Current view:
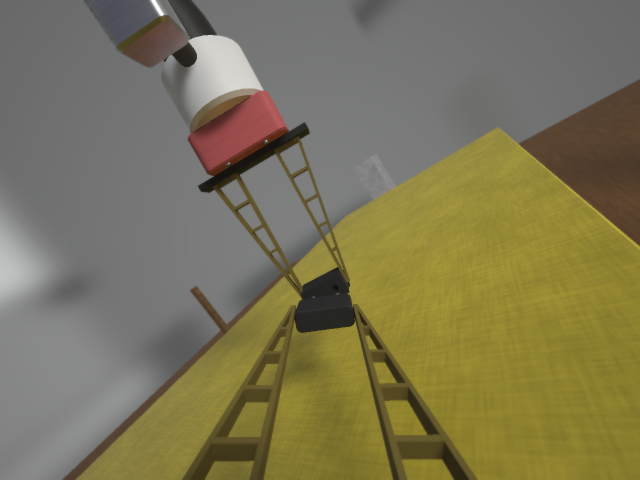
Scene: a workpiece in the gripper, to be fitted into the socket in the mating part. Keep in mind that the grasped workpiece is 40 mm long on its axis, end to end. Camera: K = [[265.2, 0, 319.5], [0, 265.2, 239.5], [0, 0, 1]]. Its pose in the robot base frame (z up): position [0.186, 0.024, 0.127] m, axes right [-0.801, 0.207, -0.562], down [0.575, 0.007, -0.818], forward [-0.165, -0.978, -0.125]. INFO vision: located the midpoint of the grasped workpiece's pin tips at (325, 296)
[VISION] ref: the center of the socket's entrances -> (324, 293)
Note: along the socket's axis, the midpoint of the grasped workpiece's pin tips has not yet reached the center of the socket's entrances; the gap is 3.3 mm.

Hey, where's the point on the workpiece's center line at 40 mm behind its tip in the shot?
(324, 319)
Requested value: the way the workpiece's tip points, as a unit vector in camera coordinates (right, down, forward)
[0.05, -0.15, 0.99]
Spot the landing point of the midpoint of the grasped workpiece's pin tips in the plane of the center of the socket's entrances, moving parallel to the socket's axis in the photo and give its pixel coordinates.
(326, 295)
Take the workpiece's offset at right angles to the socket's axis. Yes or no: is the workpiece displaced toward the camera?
No
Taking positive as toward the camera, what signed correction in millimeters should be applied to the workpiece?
+1.7 mm
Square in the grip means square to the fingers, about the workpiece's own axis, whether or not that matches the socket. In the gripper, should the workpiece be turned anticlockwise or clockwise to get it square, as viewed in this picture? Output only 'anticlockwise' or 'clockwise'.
clockwise
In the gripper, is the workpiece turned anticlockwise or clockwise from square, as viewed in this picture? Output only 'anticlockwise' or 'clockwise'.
anticlockwise
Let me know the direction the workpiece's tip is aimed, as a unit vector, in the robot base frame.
[-0.29, -0.96, -0.03]
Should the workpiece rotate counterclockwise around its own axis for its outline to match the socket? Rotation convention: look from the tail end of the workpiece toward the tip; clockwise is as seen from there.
yes
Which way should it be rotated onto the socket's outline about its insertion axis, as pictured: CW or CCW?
CCW
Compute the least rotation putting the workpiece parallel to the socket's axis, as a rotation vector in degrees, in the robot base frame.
[2, -1, 1]
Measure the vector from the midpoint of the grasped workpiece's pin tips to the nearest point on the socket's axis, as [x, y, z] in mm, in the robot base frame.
[-0.3, -0.1, 2.1]
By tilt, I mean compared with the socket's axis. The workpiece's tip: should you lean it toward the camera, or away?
away
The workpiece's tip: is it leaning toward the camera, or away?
toward
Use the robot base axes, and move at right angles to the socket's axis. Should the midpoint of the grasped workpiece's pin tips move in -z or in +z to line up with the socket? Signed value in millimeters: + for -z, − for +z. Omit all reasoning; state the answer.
-2.1
